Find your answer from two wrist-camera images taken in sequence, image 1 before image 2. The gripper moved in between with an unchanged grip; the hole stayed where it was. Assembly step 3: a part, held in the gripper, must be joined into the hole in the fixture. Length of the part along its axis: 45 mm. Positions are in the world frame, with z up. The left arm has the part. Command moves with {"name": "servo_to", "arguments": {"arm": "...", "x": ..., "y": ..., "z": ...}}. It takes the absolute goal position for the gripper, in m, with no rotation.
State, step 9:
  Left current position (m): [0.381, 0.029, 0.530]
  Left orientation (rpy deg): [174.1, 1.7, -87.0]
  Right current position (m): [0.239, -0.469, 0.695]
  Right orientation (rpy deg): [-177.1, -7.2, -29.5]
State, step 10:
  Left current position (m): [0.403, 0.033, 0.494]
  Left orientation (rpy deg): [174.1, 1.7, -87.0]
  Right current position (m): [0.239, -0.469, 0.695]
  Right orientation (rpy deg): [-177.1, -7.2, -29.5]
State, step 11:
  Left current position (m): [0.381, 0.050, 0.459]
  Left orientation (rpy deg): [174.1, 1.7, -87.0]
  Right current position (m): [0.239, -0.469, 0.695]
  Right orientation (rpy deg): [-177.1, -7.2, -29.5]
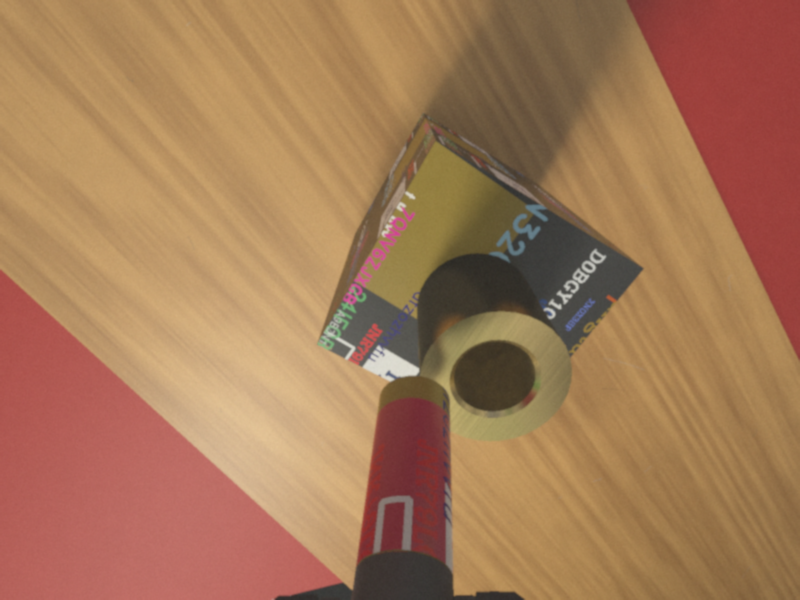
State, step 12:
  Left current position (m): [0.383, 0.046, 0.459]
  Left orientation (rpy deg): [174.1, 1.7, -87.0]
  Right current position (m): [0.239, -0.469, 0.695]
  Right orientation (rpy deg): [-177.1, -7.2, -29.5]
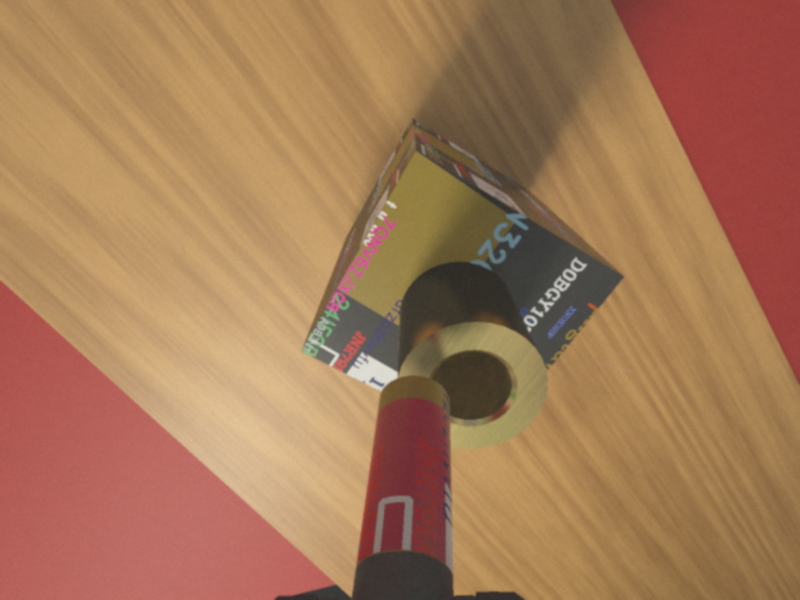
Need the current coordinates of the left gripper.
[0.383, 0.046, 0.459]
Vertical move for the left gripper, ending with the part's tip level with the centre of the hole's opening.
{"name": "servo_to", "arguments": {"arm": "left", "x": 0.383, "y": 0.046, "z": 0.453}}
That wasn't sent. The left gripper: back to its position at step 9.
{"name": "servo_to", "arguments": {"arm": "left", "x": 0.381, "y": 0.029, "z": 0.530}}
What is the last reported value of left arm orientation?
[174.1, 1.7, -87.0]
